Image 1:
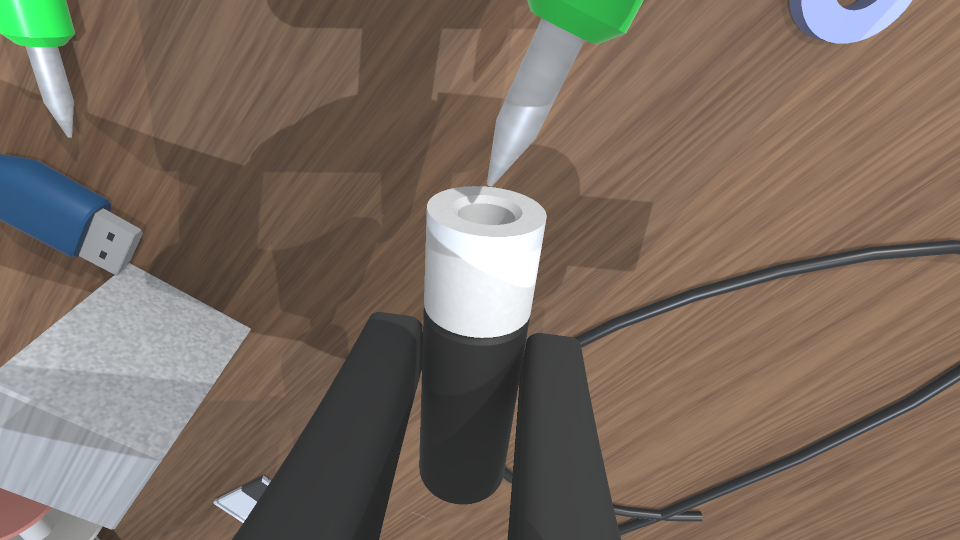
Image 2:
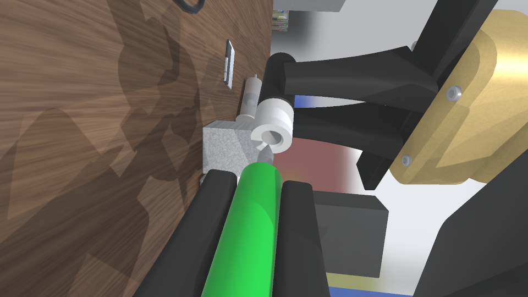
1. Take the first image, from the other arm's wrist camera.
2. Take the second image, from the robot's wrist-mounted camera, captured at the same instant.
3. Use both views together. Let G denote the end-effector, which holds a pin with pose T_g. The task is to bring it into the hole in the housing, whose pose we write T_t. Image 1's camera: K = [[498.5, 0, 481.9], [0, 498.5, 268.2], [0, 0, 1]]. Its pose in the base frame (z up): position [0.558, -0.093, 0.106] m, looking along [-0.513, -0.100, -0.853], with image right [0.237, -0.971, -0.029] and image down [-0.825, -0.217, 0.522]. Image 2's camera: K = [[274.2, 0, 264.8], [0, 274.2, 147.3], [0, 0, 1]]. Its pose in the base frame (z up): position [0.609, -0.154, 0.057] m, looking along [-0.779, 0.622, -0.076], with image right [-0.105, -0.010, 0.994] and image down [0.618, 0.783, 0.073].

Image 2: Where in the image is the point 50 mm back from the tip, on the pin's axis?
[240, 280]
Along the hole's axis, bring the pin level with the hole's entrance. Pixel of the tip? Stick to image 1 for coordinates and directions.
[487, 206]
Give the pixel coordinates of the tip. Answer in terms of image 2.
[268, 145]
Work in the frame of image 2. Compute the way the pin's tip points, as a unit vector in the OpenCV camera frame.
[0.10, -0.47, 0.87]
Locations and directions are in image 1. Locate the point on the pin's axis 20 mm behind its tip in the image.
[573, 7]
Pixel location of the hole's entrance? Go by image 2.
[271, 139]
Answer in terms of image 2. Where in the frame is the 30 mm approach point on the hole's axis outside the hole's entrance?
[259, 219]
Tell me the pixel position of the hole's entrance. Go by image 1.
[487, 209]
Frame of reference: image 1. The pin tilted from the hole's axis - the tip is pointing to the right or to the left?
left
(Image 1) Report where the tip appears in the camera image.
[489, 184]
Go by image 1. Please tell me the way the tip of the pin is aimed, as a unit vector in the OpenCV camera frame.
[-0.40, 0.78, 0.49]
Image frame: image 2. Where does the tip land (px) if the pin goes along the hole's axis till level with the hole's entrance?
[269, 139]
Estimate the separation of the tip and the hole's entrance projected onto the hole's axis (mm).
2.8 mm
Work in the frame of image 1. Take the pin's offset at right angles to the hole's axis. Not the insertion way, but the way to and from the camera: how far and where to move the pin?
0.7 mm closer to the camera
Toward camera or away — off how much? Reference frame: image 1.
0.7 mm away from the camera.
